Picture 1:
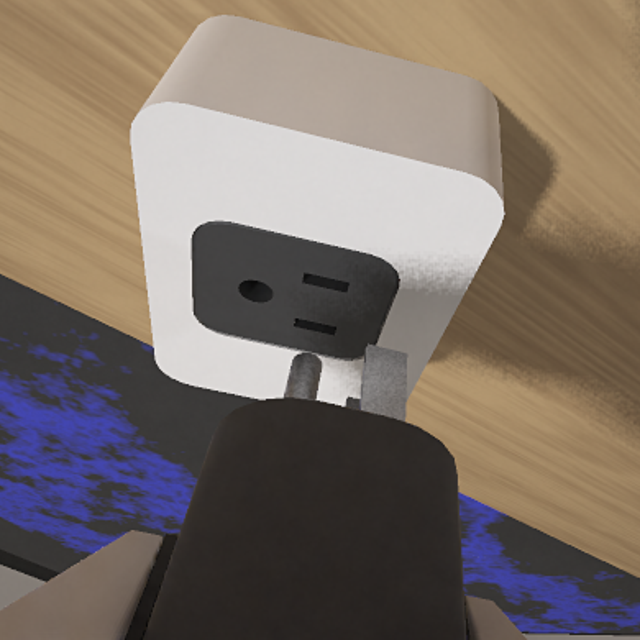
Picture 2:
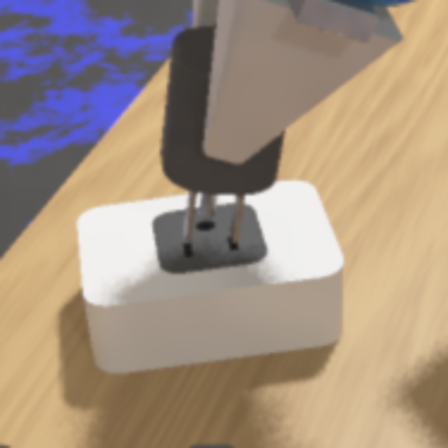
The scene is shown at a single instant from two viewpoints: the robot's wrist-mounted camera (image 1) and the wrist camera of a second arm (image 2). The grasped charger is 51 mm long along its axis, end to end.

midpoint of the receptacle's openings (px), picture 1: (290, 299)
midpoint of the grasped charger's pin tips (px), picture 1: (344, 369)
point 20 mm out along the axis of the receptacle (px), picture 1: (261, 406)
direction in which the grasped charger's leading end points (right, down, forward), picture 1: [0.06, -0.58, 0.81]
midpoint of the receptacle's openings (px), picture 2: (208, 236)
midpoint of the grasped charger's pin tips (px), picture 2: (208, 225)
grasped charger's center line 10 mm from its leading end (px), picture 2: (213, 194)
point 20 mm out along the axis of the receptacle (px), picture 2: (203, 176)
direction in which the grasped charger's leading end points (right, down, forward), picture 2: [-0.07, 0.80, 0.60]
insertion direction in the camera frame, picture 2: [0.13, 0.79, 0.60]
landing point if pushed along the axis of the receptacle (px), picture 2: (211, 258)
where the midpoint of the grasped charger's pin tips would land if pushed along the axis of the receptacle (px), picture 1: (353, 315)

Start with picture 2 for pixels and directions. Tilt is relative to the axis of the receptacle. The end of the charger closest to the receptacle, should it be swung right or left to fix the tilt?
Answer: It should be swung right.

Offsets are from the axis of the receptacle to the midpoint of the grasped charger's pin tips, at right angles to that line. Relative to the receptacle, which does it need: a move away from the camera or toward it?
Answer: away

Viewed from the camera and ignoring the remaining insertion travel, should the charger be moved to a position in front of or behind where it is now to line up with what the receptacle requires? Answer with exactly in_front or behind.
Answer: behind

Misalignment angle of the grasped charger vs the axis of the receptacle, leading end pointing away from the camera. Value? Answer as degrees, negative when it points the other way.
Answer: -1

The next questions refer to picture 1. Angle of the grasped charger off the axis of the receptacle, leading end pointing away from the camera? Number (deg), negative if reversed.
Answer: 11

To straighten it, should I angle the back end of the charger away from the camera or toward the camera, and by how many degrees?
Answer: Away from the camera, 11 degrees
